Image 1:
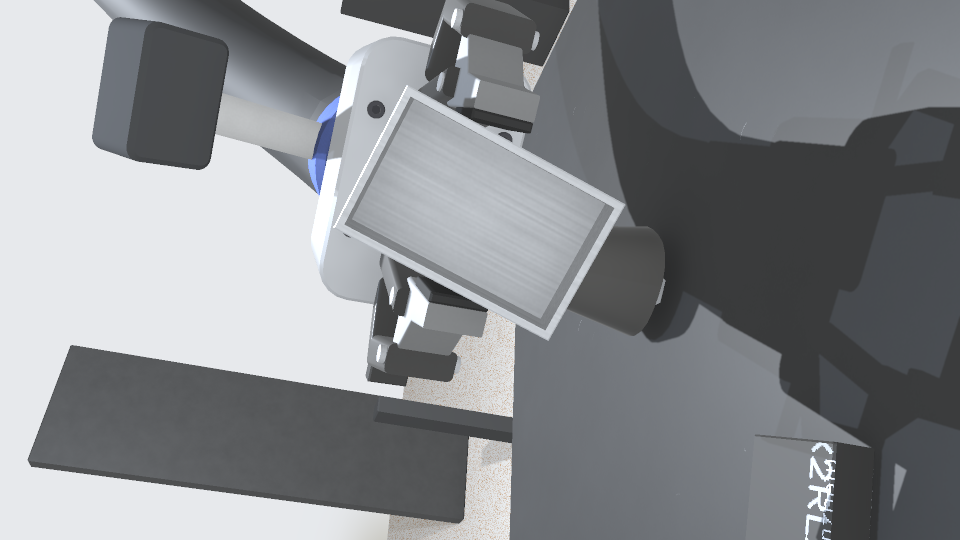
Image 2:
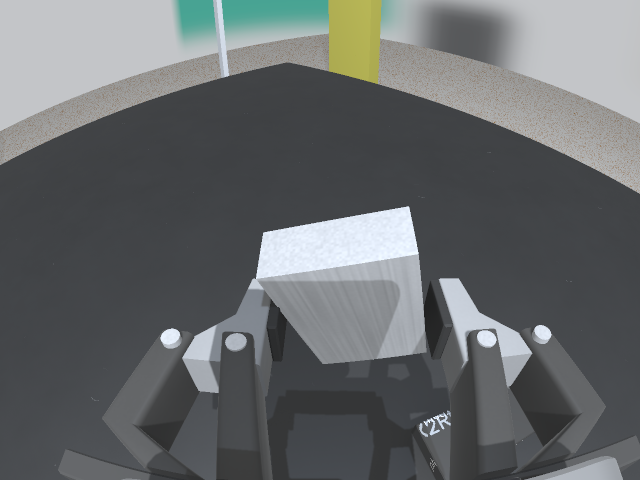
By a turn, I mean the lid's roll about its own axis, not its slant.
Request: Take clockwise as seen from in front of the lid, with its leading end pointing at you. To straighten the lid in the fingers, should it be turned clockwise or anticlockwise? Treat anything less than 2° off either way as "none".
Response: Anticlockwise

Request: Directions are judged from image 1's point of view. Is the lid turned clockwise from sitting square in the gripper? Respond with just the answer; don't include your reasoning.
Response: Yes

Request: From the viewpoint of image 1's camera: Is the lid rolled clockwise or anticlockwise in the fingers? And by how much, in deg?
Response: 15° clockwise

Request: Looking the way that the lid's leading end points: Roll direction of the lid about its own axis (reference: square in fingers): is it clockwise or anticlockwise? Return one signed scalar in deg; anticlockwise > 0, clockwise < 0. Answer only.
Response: 15
